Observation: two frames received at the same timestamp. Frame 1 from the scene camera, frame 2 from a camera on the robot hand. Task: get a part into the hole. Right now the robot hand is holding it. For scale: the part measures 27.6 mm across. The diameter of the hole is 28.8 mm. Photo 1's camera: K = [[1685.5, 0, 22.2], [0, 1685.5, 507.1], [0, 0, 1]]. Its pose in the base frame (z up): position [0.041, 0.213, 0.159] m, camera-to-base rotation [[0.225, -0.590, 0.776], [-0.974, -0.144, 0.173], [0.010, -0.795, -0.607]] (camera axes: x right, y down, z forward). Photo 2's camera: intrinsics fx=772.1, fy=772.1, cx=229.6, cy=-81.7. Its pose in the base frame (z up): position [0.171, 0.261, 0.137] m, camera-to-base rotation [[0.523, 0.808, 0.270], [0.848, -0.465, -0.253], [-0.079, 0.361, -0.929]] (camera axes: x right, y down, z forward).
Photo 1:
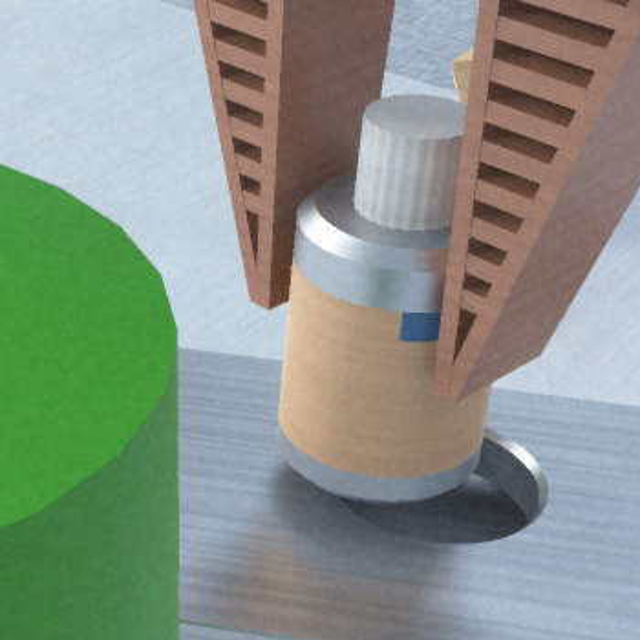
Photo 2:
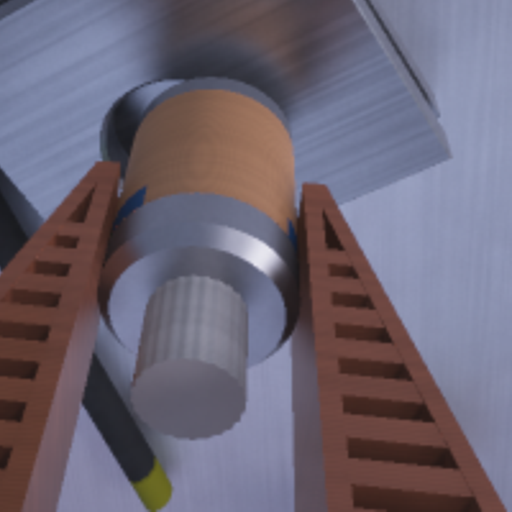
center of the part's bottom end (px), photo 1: (375, 454)
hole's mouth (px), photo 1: (435, 475)
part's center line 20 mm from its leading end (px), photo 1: (392, 328)
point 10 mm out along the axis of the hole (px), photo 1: (446, 416)
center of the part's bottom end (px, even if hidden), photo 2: (215, 137)
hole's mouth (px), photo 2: (180, 149)
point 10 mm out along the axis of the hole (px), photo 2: (172, 186)
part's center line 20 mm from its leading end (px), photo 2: (206, 218)
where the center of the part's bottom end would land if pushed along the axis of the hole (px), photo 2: (216, 127)
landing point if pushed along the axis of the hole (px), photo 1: (372, 471)
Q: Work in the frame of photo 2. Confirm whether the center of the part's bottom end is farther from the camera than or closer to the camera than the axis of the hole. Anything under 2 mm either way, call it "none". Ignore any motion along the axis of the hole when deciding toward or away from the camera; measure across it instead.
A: closer
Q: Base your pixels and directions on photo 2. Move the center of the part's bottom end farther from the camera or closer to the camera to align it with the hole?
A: farther
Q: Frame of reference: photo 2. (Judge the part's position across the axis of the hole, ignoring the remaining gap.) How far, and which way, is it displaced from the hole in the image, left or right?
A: 5.7 mm right
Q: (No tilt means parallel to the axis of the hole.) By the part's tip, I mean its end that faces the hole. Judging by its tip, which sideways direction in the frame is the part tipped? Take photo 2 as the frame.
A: Left
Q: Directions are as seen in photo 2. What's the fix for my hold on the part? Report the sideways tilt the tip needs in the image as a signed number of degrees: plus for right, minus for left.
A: 2°
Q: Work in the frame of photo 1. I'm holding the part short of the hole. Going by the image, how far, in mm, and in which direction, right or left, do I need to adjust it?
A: 8.5 mm, right
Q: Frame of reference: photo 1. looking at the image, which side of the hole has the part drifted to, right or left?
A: left
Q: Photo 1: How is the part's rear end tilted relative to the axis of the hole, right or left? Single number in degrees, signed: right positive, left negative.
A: -2
